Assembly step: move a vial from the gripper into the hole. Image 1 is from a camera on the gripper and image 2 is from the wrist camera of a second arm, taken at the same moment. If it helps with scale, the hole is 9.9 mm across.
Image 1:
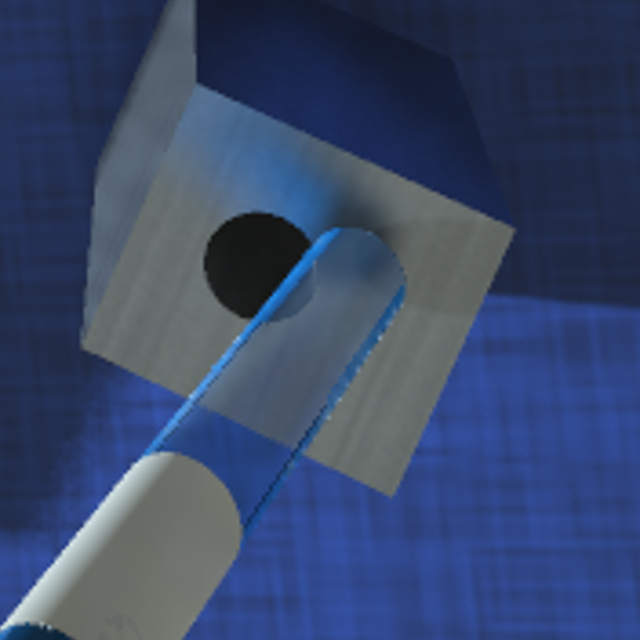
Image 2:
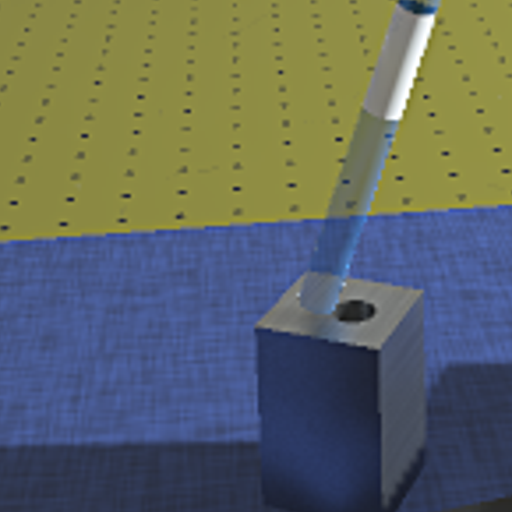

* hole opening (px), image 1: (261, 267)
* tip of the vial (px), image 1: (359, 272)
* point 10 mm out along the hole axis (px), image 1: (265, 317)
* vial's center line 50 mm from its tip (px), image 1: (170, 529)
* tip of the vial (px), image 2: (316, 304)
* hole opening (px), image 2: (353, 311)
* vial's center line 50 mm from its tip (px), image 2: (384, 102)
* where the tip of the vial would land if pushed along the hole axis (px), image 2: (316, 315)
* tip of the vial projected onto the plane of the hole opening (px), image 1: (356, 259)
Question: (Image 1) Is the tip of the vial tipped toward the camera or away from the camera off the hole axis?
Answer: away
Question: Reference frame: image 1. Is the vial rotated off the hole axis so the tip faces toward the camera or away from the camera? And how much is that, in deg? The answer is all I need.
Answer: away, 5 deg
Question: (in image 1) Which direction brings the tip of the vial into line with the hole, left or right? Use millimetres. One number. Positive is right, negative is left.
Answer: -8.2
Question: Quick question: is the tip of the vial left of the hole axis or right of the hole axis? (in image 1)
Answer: right
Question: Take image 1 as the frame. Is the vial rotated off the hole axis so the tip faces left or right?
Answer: right
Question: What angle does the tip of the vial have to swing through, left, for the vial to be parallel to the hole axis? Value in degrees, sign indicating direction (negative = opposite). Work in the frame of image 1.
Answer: 18
